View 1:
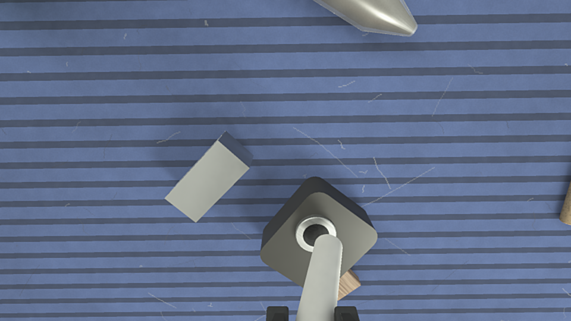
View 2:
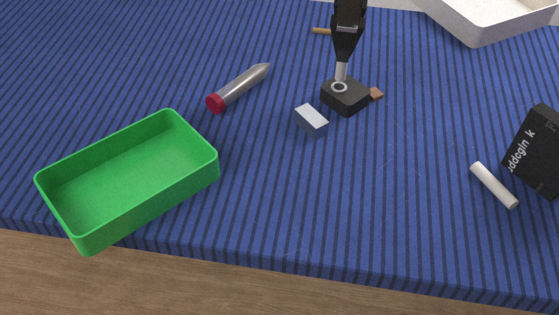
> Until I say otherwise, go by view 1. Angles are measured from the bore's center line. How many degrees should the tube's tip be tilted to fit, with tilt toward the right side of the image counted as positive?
-13°

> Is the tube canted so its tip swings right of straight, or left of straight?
Right

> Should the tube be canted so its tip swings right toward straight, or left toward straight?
Left

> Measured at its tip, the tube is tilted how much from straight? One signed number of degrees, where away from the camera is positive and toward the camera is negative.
+3°

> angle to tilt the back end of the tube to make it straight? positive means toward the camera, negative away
-3°

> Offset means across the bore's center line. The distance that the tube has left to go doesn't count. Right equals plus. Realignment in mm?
-5.3 mm
